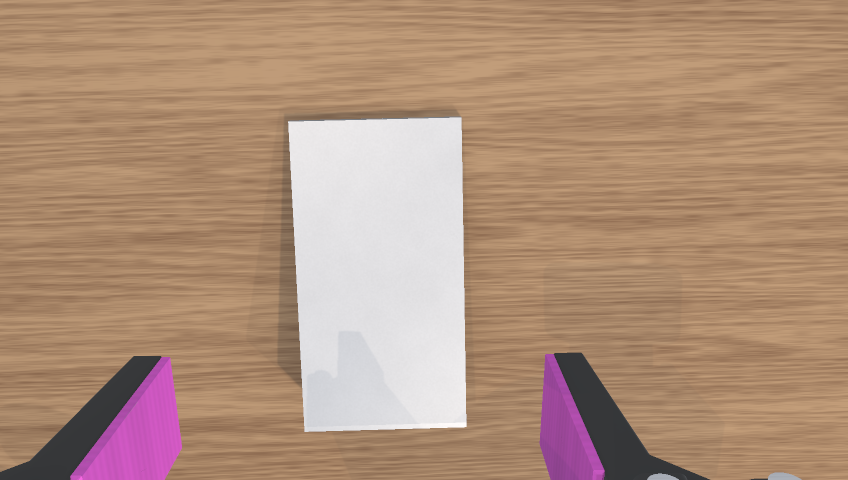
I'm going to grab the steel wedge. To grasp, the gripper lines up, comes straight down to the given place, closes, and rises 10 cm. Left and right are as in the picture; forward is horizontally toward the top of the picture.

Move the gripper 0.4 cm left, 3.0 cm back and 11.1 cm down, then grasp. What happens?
It's held firmly, and lifts cleanly.
